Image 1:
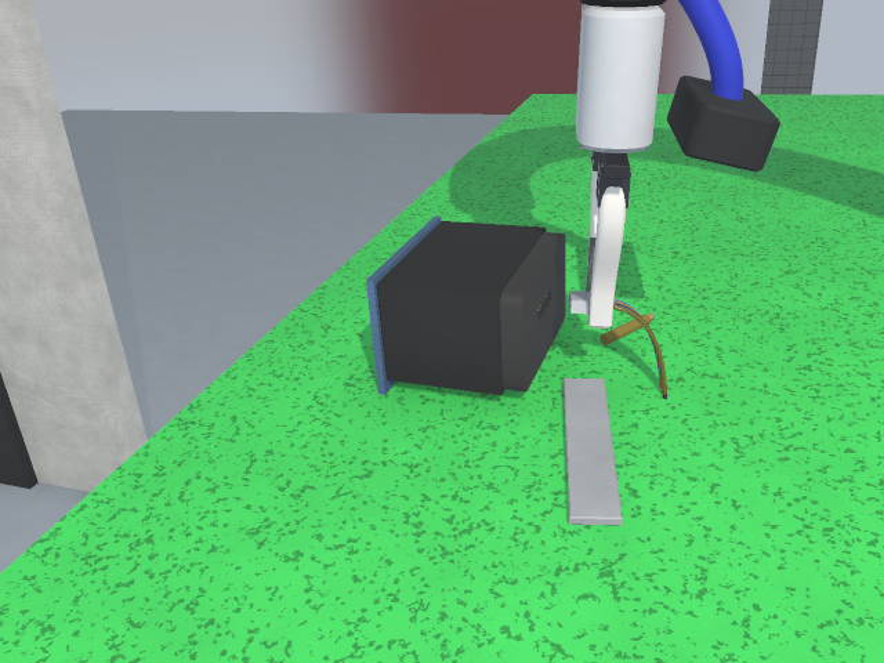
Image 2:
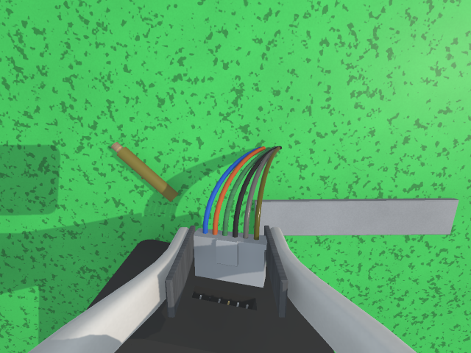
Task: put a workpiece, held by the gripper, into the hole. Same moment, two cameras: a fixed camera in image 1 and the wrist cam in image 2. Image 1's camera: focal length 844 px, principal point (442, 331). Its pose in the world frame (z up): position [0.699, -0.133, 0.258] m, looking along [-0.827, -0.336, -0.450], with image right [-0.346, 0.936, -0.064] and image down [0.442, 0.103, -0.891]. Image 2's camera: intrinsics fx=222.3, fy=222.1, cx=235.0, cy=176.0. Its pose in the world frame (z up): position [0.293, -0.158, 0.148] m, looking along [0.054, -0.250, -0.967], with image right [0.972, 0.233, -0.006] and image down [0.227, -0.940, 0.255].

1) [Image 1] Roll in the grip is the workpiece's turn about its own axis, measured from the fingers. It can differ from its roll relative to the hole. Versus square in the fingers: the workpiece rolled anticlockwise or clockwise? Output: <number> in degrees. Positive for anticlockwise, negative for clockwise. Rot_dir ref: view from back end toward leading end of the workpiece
-15

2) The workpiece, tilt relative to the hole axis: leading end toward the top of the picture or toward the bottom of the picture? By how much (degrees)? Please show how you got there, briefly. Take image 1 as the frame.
Leading end at (570, 301)
10 mm back along its center line: (589, 302)
If it were straight, that would be at (589, 303)
The difference has a component of 1.1 px toward the top of the picture
At about 1.93 px/mm, that's 1.1 / 1.93 = 0.6 mm
Its back end leans asin(0.6 / 10) = 3° that way, so its leading end points toward the bottom of the picture
Answer: down, 3°

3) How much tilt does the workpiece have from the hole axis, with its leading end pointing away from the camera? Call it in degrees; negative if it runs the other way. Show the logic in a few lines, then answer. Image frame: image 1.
If it were straight, the workpiece would be seen about 79° from end-on
It's seen about 92° from end-on
Its back end leans 92 - 79 = 13° further from the camera, so its leading end points nearer to the camera
Answer: -13

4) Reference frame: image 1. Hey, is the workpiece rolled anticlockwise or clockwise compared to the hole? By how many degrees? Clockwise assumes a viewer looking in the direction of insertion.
clockwise, 15°
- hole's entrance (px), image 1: (545, 304)
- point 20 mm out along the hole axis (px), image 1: (582, 308)
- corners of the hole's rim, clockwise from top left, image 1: (551, 287), (551, 299), (538, 322), (538, 309)
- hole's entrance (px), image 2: (225, 297)
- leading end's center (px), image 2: (230, 276)
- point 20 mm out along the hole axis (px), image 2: (235, 259)
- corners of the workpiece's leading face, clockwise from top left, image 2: (201, 266), (265, 277), (263, 288), (195, 276)
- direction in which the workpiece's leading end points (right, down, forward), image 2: [0.00, 0.98, 0.21]
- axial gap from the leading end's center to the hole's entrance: 13.2 mm
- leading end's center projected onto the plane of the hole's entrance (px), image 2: (223, 302)
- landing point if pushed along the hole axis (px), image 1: (545, 299)

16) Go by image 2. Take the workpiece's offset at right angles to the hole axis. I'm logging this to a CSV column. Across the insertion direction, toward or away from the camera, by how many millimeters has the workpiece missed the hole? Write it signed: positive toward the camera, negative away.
2.7

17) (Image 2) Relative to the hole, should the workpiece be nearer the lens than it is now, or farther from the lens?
Farther
